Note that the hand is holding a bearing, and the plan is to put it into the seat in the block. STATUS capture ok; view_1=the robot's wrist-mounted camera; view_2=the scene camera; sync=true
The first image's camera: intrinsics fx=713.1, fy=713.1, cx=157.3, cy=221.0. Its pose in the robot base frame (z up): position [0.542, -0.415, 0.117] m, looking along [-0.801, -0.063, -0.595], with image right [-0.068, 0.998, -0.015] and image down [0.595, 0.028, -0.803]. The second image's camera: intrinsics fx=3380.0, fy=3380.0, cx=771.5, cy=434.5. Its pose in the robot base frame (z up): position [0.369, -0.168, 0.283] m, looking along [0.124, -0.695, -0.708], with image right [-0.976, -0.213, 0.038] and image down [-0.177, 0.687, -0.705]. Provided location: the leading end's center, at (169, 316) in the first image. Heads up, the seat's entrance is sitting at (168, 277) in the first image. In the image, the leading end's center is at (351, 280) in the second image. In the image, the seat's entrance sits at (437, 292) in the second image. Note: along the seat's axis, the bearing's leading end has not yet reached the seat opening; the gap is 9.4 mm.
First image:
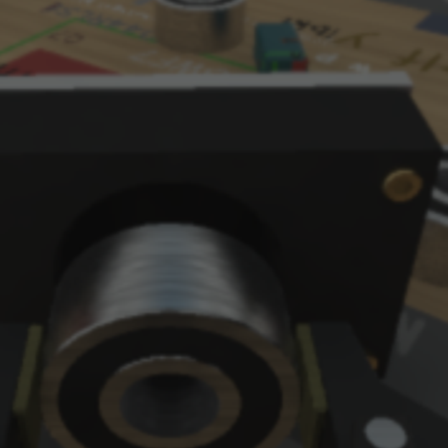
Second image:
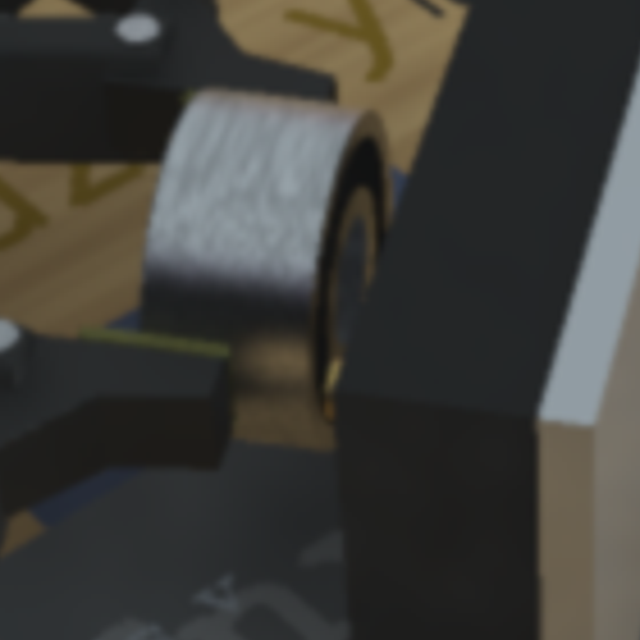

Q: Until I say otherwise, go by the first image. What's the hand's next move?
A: It's lined up and straight, so slide it straight in.
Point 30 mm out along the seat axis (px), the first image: (169, 423)
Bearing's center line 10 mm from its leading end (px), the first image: (169, 364)
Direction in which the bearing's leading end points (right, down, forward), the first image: [0.01, -0.60, 0.80]
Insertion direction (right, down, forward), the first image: [0.01, -0.60, 0.80]
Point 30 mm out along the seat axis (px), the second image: (163, 255)
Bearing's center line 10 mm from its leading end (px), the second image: (260, 268)
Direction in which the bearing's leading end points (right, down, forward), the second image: [0.99, 0.14, -0.08]
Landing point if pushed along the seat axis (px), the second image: (437, 292)
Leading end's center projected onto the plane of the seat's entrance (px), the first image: (168, 277)
